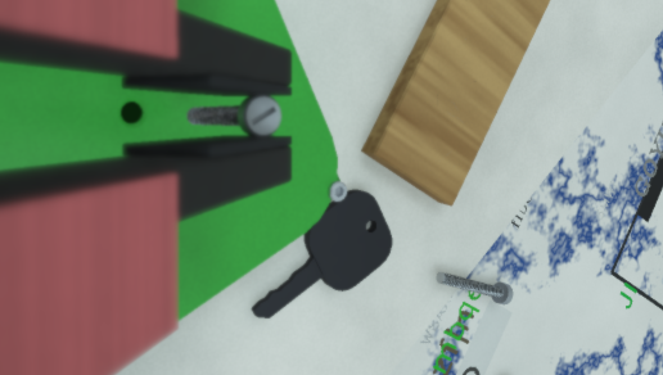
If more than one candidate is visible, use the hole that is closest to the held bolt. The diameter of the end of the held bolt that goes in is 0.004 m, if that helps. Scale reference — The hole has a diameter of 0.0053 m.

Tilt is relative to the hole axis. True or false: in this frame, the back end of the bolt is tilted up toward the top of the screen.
True

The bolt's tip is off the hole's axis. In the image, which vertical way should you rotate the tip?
Up

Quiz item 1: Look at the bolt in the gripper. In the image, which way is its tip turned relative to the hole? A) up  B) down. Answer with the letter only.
B

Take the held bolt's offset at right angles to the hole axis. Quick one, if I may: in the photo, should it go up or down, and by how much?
Down, 2.7 mm

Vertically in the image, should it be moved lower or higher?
Lower

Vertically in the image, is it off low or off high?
High

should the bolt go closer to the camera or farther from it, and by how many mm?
closer to the camera, 10.5 mm

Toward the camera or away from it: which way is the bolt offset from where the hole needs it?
Away
